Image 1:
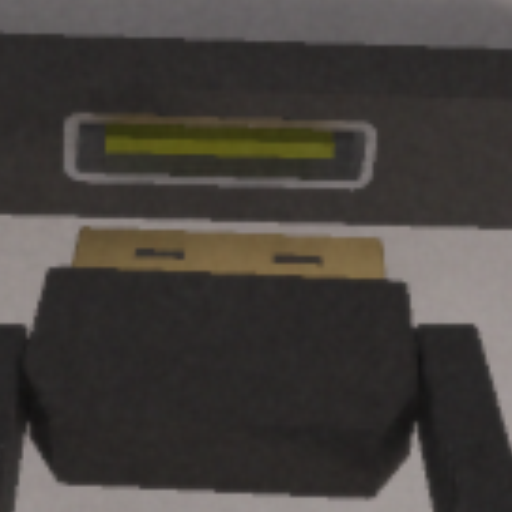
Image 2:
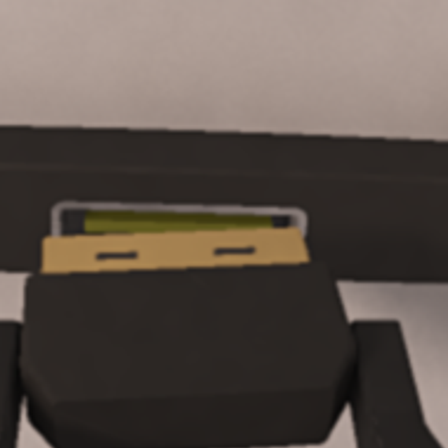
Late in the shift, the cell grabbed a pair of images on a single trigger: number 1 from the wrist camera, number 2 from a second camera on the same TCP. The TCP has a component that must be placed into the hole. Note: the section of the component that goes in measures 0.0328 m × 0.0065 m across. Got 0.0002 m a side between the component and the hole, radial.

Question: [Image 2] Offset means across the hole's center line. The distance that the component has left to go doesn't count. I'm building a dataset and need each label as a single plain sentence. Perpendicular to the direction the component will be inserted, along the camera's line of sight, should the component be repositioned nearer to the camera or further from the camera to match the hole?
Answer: It should be repositioned further from the camera.

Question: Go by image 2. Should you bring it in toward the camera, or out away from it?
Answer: Out away from it

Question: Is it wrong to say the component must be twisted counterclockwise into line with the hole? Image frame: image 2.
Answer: Yes

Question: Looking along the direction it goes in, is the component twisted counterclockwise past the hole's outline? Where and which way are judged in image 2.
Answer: Yes.
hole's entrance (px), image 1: (219, 151)
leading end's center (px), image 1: (229, 255)
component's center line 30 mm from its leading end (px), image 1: (215, 453)
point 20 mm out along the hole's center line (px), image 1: (223, 257)
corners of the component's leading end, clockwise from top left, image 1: (78, 225), (383, 236), (378, 284), (81, 272)
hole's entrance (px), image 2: (178, 231)
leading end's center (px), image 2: (172, 251)
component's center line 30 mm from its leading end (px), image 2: (194, 421)
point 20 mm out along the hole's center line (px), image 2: (180, 325)
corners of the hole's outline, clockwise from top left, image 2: (59, 208), (299, 215), (294, 255), (60, 248)
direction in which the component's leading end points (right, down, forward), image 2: [-0.07, -0.60, 0.80]
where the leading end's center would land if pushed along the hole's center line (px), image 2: (172, 198)
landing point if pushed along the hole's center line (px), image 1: (227, 192)

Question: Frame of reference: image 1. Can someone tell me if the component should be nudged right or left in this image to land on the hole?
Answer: It should be nudged left.

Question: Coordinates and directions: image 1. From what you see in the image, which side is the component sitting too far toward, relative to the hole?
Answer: The right
